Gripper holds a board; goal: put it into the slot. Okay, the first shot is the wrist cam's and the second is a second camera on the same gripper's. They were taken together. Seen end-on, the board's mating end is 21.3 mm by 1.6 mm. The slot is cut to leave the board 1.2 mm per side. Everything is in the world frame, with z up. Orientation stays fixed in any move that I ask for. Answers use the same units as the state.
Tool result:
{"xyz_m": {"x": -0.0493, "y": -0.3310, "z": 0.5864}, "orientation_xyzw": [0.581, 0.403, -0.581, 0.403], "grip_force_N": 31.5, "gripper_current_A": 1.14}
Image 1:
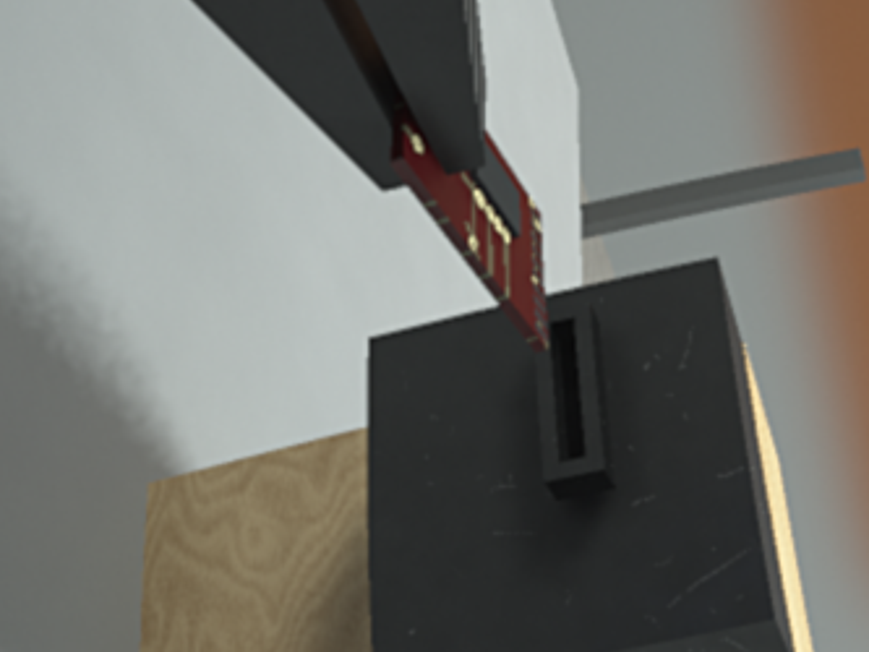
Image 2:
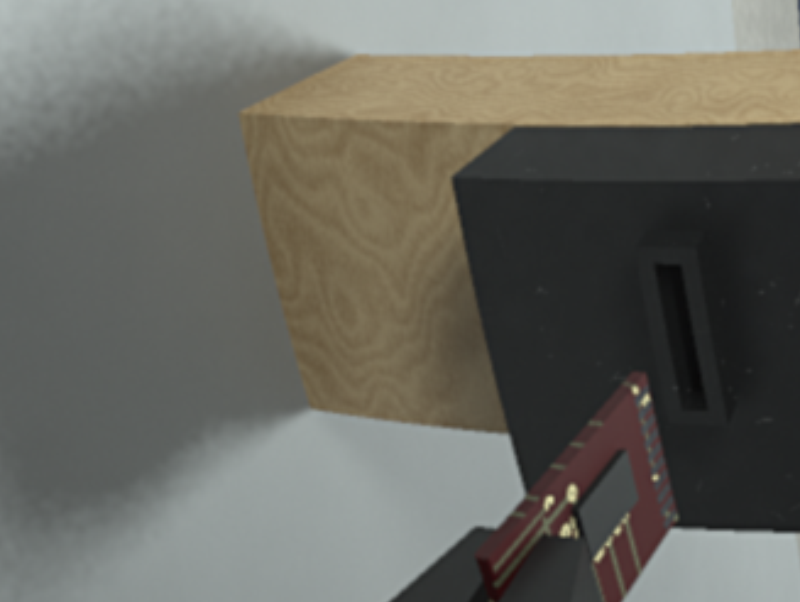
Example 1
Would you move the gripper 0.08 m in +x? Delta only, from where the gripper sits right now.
{"x": 0.0800, "y": 0.0000, "z": 0.0000}
